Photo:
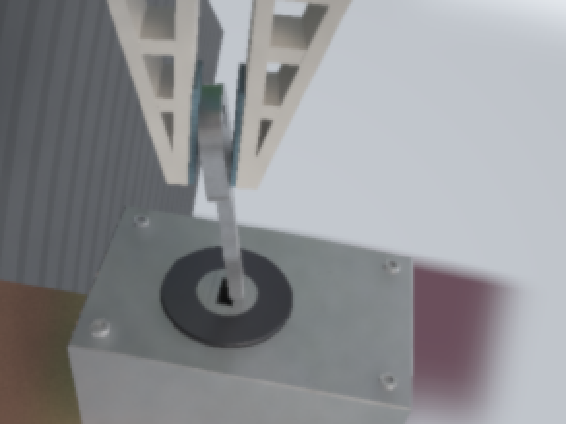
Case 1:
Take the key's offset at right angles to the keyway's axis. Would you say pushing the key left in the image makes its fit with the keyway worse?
No

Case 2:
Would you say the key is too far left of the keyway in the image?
No

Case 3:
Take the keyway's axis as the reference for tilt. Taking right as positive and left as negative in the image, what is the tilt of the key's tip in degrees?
10°

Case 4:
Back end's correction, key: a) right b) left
a

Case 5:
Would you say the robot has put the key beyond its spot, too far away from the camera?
No

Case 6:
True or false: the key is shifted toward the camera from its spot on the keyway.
True

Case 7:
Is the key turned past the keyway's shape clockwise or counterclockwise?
counterclockwise

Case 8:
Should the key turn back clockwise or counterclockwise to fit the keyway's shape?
clockwise

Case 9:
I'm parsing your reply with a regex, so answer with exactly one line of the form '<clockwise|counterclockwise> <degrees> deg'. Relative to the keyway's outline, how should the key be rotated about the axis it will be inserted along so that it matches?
clockwise 8 deg
